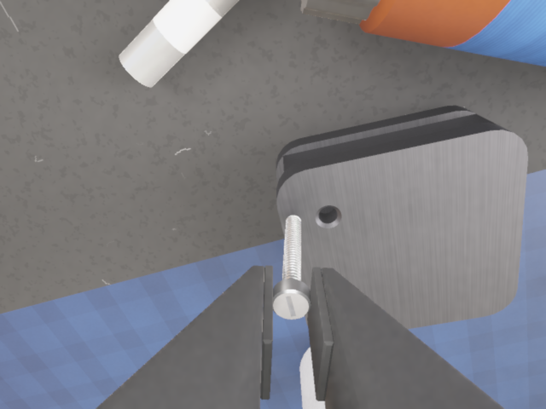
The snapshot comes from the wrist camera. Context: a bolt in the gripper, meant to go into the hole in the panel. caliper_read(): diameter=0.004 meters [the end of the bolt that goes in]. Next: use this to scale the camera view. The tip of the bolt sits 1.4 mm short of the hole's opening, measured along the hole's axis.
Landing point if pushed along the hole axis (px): (293, 218)
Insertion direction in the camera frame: [0.00, -0.46, 0.89]
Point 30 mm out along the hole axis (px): (348, 291)

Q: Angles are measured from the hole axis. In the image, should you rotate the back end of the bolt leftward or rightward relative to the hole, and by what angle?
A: Rightward, 4°
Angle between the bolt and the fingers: 4 degrees
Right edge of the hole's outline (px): (338, 215)

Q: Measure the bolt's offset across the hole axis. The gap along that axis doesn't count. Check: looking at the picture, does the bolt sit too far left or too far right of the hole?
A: Too far left

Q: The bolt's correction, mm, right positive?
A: 9.3 mm

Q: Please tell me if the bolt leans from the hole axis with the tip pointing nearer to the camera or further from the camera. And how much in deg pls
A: 1 degree nearer
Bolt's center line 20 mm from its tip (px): (291, 269)
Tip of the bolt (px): (293, 221)
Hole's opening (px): (328, 217)
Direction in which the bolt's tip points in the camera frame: [0.06, -0.48, 0.87]
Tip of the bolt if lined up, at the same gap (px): (329, 219)
